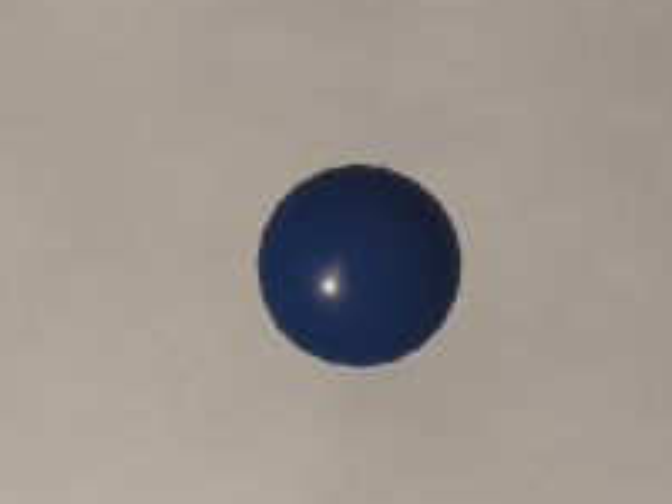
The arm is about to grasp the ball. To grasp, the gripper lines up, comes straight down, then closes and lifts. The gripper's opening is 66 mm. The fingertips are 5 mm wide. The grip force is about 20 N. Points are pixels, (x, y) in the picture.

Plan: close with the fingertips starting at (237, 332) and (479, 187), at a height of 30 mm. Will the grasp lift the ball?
Yes.
